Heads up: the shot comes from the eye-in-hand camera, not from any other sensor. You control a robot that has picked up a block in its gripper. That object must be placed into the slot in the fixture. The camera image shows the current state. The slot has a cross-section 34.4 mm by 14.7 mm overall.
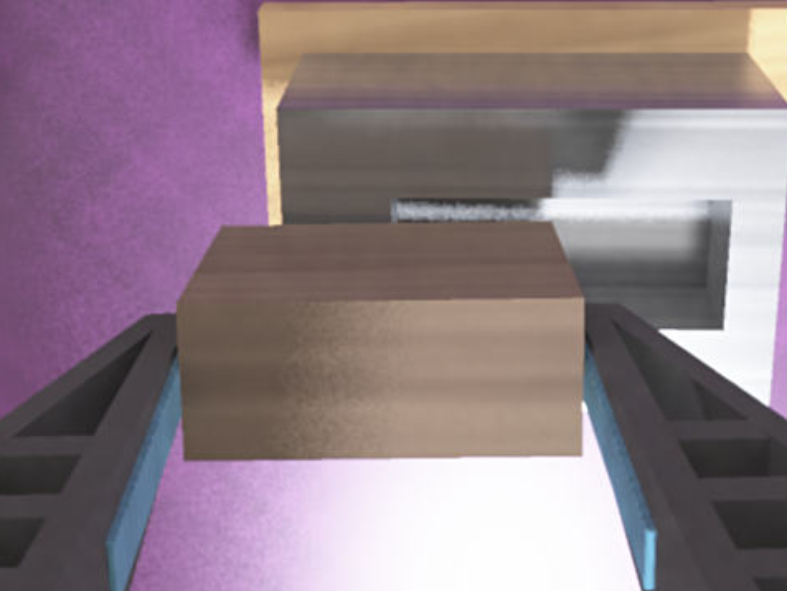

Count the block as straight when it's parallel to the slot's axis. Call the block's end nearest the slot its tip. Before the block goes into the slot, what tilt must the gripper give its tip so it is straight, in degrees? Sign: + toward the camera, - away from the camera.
+8°
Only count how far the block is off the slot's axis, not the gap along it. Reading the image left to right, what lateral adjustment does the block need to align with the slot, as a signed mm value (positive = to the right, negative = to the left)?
+17.6 mm
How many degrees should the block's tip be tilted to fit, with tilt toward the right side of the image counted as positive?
3°
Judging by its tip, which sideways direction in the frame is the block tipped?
Left
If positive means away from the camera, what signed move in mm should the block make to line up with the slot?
-1.9 mm
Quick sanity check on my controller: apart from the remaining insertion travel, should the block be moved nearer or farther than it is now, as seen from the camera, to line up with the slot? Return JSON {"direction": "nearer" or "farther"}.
{"direction": "nearer"}
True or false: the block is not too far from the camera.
False
